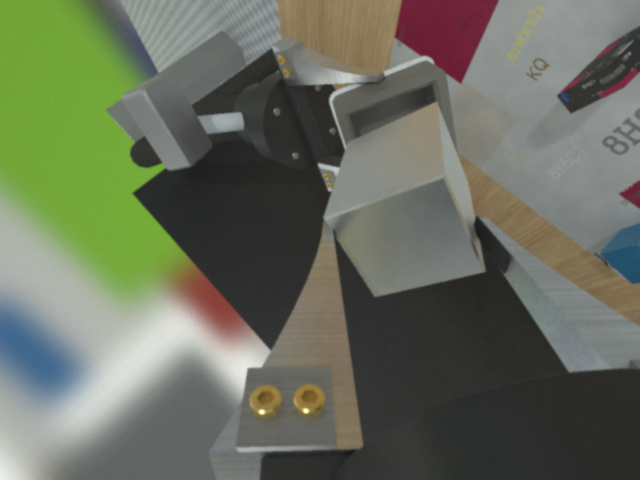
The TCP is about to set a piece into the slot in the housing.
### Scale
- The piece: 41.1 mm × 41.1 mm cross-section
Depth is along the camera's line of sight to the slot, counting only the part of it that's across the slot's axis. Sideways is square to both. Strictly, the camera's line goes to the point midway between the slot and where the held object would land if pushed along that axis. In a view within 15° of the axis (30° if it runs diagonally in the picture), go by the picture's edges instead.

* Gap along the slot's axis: 25.5 mm

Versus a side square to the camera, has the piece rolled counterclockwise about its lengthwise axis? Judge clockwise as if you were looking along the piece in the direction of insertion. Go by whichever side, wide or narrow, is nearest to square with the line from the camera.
Yes
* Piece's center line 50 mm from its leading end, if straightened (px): [442, 219]
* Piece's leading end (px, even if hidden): [407, 161]

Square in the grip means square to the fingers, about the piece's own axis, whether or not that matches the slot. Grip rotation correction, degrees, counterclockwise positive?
-31°

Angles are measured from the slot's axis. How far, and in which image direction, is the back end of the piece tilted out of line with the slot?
14° to the left
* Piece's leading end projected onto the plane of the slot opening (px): [395, 141]
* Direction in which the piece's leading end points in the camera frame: [0.21, -0.63, 0.75]
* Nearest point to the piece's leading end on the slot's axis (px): [413, 160]

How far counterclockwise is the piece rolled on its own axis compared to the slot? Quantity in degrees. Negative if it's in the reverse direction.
10

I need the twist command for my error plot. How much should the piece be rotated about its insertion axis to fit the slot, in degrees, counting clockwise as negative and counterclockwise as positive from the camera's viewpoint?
-10°
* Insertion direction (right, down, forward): [-0.04, -0.58, 0.81]
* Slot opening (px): [400, 140]
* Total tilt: 15°
